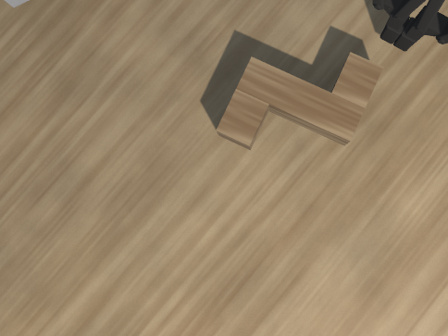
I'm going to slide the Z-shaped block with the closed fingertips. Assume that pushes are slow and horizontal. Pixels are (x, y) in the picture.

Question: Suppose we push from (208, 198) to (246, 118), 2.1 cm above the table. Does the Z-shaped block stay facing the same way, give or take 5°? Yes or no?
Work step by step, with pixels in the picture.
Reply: In the picture, it goes mostly up.
The center of mass is at (299, 102).
The push's line passes left of the center of mass.
Pushing up, left of the center of mass, turns it clockwise.
Answer: No
